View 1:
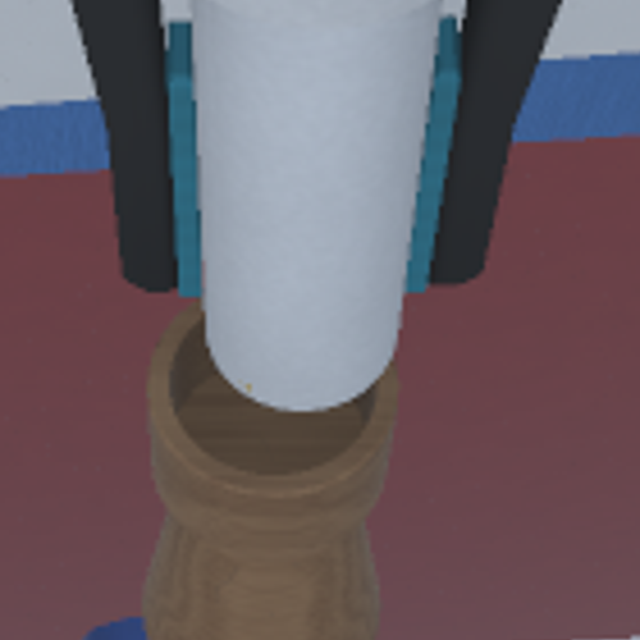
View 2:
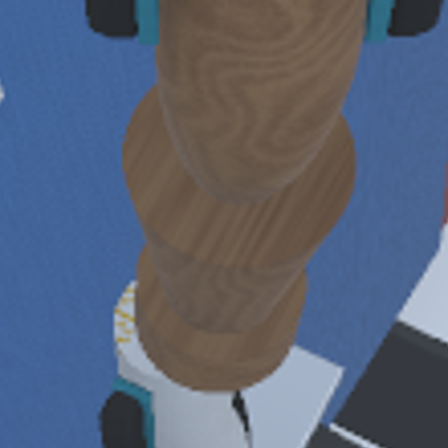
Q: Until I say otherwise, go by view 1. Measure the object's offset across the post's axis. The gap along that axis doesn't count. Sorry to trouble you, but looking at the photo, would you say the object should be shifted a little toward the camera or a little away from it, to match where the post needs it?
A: away

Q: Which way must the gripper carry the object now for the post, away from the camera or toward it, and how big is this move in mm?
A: Away from the camera, 4.2 mm.

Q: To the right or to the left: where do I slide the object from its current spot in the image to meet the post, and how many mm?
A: To the right, 2.0 mm

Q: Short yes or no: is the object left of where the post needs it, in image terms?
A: Yes

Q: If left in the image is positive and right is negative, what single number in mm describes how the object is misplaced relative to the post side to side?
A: +2.0 mm

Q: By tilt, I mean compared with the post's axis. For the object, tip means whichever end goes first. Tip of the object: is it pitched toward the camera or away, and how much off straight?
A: Away, 2.6°

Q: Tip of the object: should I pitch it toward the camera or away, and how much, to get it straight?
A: Toward, 2.6°

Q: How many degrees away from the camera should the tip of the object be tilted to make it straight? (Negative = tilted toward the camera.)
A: -2.6°
